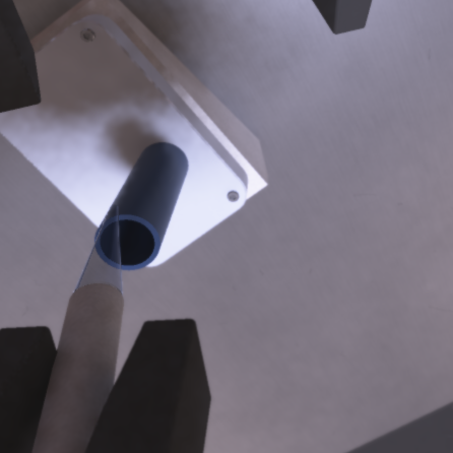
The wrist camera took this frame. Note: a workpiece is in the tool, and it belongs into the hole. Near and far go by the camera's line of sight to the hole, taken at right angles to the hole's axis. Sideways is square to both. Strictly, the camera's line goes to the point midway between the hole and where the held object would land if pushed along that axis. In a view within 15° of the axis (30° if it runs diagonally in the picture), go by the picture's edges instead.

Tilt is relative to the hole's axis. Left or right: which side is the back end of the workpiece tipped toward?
Right
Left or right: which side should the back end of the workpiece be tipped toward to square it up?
Left
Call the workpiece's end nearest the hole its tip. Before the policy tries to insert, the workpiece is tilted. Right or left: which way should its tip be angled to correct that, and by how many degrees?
Right, 10 degrees
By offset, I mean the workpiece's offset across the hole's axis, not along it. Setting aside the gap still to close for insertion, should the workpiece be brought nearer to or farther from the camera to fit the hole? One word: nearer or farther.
farther
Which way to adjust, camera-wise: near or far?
Far.
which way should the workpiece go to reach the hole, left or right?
right
